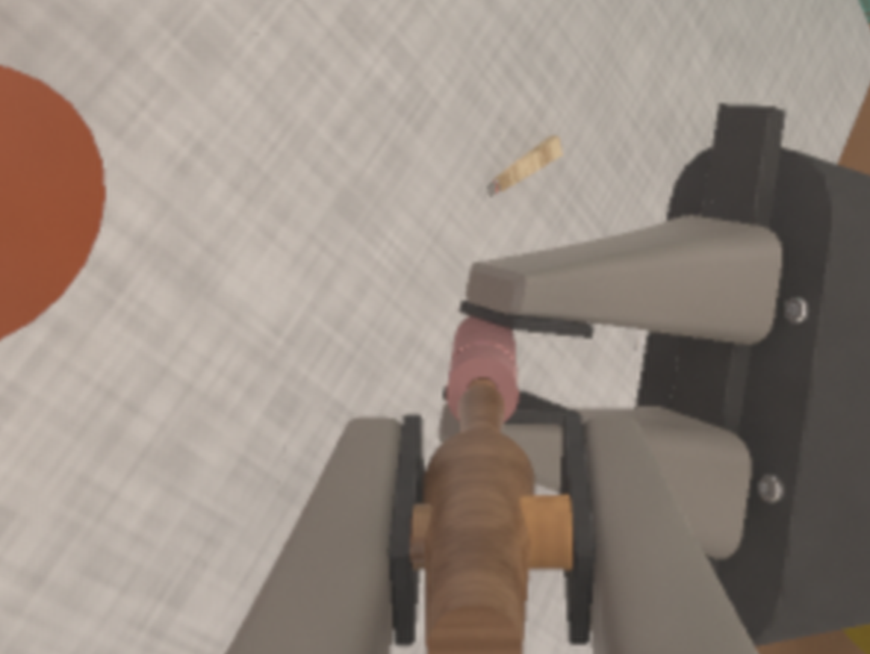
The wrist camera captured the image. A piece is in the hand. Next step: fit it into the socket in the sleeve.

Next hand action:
Shift the piece 1.1 mm away from the camera. Then slide it straight in.
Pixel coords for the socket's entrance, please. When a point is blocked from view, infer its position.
[482, 393]
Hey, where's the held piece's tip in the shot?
[482, 392]
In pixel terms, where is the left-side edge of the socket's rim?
[466, 392]
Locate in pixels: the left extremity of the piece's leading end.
[467, 391]
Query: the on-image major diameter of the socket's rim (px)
33
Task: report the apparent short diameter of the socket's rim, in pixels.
32
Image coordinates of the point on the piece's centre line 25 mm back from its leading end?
[480, 461]
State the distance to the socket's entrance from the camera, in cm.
16.2 cm
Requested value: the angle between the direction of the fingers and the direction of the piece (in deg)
26
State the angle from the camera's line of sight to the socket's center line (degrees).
19
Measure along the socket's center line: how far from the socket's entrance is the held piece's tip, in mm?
2.9 mm
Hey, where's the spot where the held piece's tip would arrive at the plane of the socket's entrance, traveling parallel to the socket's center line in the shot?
[482, 386]
